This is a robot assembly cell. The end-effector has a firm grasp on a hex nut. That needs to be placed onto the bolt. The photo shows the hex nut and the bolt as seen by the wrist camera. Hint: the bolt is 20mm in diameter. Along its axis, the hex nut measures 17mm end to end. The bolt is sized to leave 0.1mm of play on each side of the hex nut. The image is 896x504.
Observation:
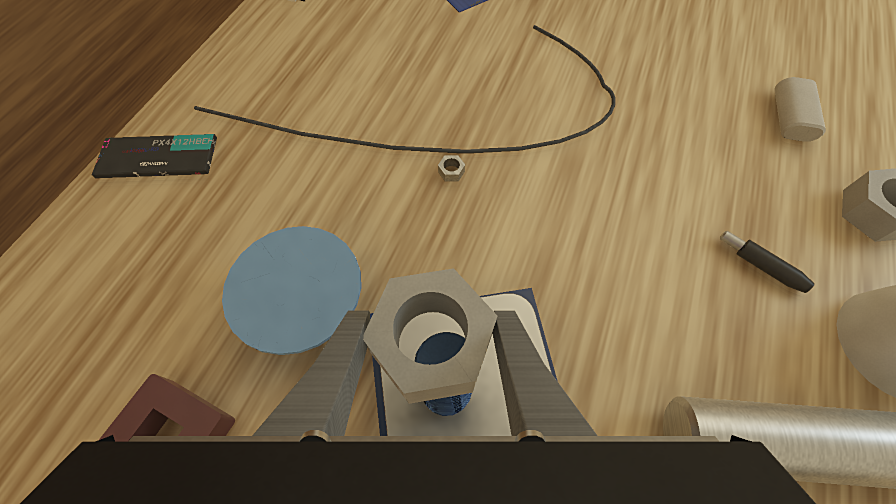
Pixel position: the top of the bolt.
[446, 362]

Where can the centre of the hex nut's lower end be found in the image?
[432, 344]

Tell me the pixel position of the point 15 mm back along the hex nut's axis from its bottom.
[430, 329]

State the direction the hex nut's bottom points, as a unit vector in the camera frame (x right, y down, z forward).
[0.01, 0.46, 0.89]

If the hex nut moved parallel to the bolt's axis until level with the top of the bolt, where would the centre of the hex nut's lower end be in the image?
[432, 345]

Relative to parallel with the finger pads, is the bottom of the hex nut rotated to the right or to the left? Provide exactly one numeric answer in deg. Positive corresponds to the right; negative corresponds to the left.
+1

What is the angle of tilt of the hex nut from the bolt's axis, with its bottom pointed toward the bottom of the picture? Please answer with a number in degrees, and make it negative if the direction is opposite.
0

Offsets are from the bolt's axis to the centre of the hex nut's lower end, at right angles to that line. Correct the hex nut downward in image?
Yes

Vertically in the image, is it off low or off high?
High
